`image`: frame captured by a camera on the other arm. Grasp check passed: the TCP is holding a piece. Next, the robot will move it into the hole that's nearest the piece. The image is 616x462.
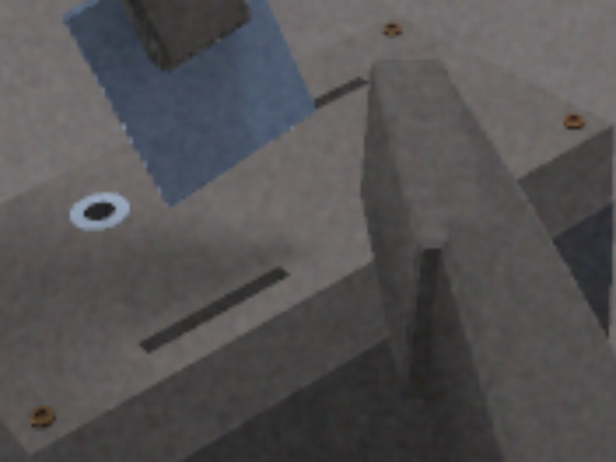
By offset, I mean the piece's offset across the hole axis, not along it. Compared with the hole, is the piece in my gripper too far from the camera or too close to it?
It's too far from the camera.

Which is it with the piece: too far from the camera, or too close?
Too far from the camera, 4.9 mm.

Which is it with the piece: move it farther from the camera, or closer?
Move it closer to the camera, 4.9 mm.

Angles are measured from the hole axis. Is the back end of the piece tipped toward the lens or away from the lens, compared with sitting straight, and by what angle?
Toward the lens, 3°

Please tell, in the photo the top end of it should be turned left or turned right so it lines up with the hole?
right

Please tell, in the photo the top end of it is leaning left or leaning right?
left

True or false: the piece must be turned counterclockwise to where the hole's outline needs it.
True

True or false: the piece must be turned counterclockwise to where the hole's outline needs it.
True

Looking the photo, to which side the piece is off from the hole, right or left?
Right

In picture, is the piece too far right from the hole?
Yes
